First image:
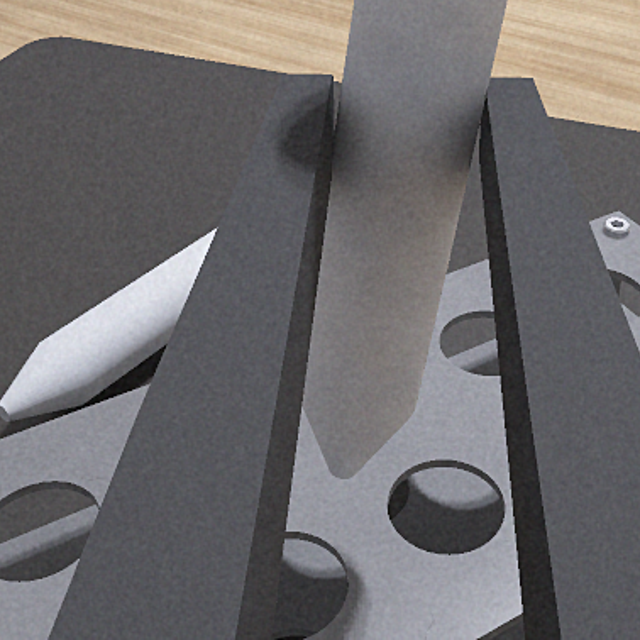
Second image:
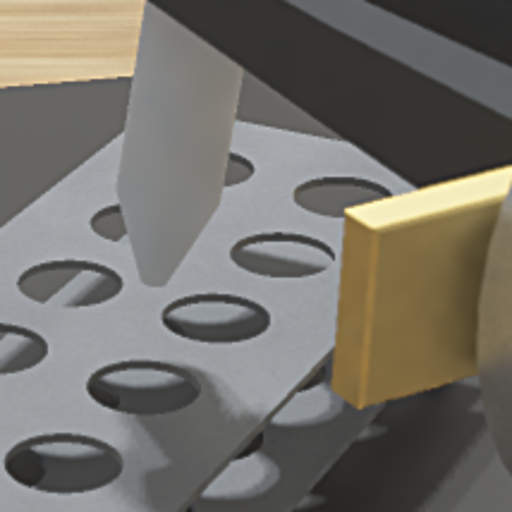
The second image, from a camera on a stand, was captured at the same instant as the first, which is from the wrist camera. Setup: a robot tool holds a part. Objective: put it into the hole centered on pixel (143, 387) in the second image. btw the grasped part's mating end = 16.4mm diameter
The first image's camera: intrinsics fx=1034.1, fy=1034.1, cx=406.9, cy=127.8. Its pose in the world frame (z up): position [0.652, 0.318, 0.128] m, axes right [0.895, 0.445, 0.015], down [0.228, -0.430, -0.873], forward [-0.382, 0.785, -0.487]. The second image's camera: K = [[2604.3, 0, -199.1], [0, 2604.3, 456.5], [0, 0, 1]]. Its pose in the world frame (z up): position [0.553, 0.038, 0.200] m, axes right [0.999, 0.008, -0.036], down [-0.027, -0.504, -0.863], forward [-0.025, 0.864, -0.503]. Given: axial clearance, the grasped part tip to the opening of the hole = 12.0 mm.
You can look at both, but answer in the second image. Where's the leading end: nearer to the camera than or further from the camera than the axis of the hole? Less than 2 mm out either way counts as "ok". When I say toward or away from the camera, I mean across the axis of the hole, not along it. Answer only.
further
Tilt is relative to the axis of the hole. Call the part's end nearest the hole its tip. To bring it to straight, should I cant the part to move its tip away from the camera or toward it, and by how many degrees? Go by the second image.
Tip away from the camera, 5°
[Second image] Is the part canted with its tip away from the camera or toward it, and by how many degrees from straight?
Tip toward the camera, 5°
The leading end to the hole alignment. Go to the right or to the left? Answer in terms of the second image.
left
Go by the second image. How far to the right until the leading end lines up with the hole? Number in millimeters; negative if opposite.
-1
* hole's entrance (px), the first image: x=284, y=584
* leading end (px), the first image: x=342, y=467
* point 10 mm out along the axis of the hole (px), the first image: x=281, y=535
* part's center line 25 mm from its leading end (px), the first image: x=368, y=331
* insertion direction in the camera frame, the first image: [-0.01, 0.87, 0.49]
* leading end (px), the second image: x=153, y=282
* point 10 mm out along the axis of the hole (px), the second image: x=145, y=330
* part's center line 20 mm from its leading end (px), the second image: x=173, y=163
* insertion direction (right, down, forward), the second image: [0.04, 0.86, 0.50]
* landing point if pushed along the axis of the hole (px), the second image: x=151, y=349
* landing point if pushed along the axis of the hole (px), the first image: x=344, y=526
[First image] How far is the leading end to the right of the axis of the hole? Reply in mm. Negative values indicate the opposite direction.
9
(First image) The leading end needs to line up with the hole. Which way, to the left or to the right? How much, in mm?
left, 9 mm
